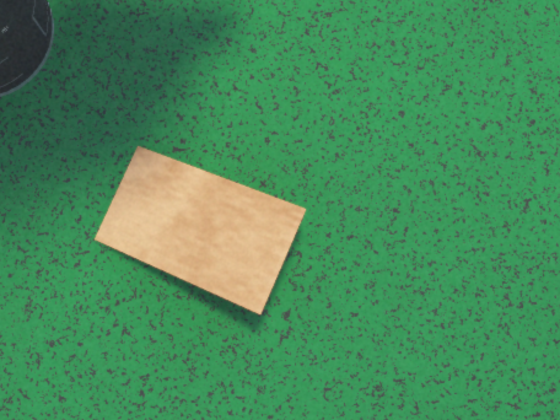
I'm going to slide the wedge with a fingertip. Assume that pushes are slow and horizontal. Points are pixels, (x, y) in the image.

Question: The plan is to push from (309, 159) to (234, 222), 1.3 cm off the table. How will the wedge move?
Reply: It slides along with almost no turn.
